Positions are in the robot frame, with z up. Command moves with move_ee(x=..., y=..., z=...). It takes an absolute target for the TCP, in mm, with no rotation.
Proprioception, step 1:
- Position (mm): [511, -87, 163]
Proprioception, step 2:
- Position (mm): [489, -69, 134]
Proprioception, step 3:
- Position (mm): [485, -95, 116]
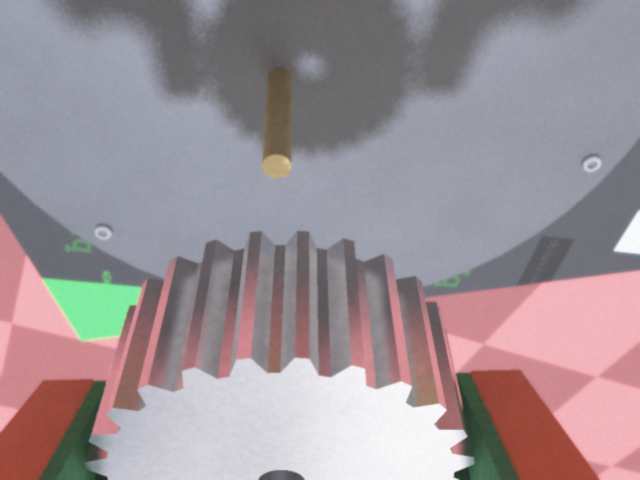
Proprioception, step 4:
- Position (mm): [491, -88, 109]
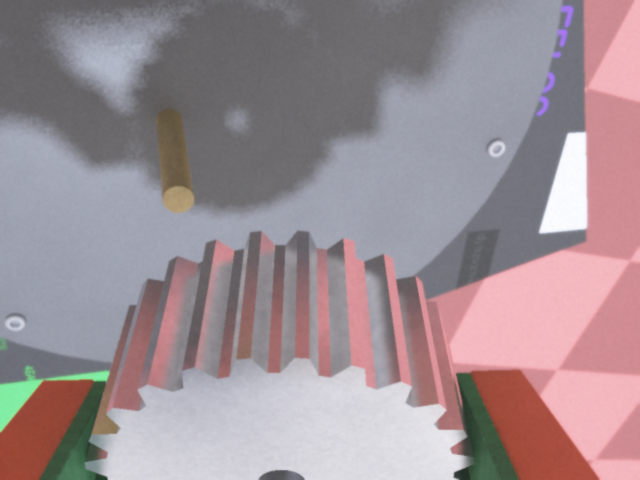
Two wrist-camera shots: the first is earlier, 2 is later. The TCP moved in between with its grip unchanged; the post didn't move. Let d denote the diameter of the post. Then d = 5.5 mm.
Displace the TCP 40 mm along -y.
move_ee(x=491, y=-128, z=109)
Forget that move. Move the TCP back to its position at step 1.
move_ee(x=511, y=-87, z=163)
